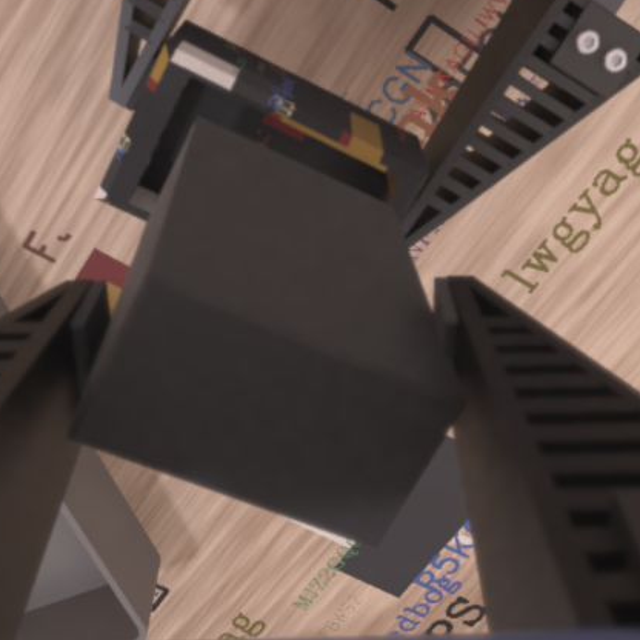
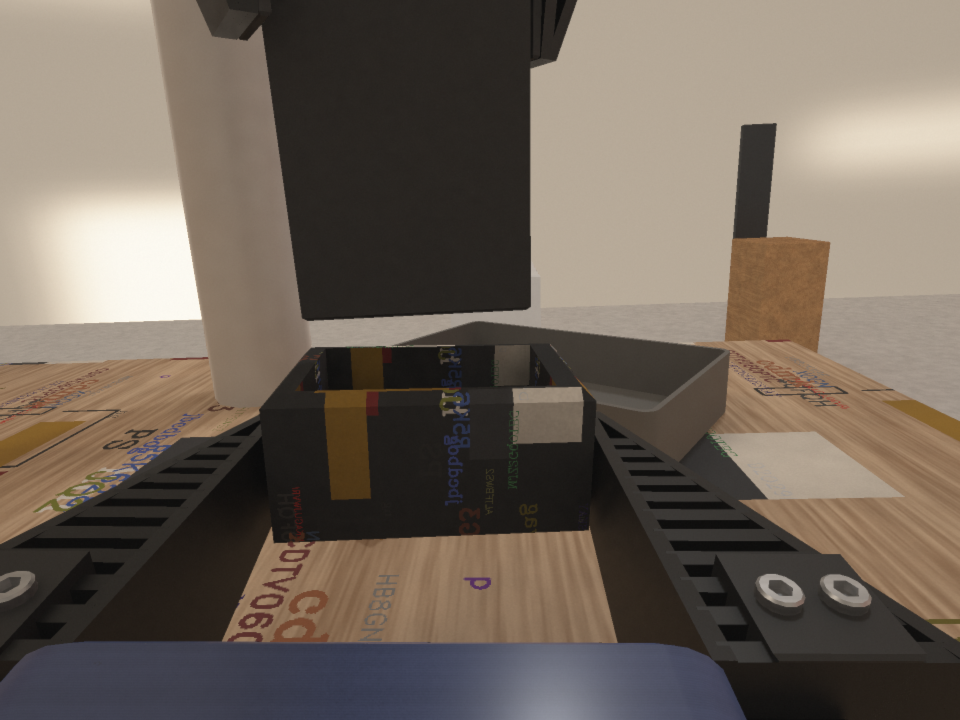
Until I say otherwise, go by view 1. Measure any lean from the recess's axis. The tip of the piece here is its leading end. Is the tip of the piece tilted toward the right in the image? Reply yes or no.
no
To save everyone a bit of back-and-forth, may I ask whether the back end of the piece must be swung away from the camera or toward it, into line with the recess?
Away
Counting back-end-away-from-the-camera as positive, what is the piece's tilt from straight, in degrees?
-3 degrees
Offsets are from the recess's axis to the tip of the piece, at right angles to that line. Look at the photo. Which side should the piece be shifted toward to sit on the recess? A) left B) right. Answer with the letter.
A
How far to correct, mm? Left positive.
2.1 mm
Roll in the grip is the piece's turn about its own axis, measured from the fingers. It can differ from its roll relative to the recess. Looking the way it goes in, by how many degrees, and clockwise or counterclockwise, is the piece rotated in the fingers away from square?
It's rotated 27° clockwise away from square.
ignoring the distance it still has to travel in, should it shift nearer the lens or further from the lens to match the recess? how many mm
further from the lens, 1.2 mm
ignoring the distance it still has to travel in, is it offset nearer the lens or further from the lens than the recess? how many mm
nearer the lens, 1.2 mm
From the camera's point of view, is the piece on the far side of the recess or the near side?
The near side
